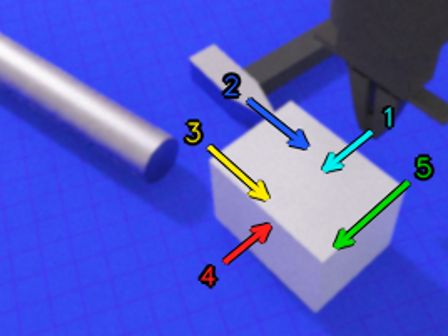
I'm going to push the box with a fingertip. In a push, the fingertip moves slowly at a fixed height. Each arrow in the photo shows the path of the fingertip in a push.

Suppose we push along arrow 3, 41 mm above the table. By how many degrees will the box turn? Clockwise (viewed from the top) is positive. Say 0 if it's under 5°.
-17
